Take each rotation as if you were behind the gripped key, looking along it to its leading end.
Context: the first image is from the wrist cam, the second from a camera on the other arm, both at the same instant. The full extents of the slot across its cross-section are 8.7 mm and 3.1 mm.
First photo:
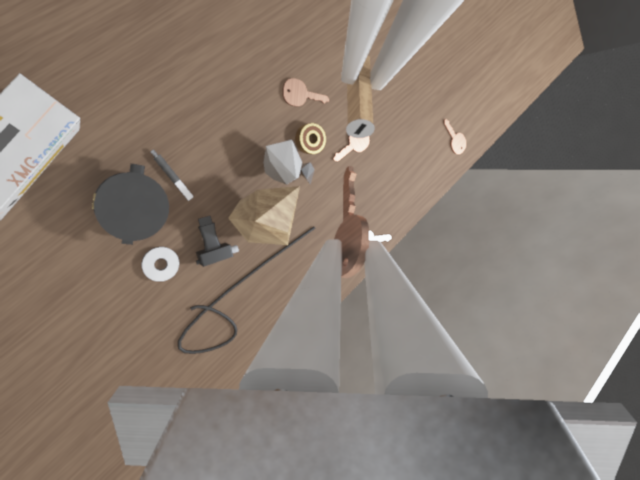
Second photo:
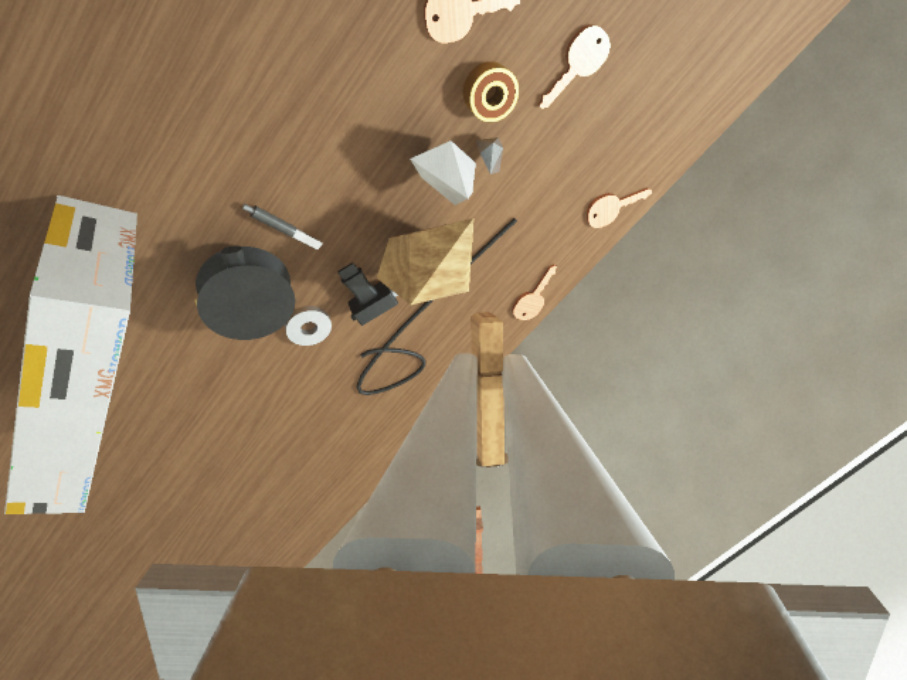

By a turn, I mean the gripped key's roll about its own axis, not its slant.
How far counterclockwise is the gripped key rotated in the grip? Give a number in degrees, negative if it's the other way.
-28
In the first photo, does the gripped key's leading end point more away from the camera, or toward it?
away
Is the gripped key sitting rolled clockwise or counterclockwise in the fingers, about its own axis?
clockwise
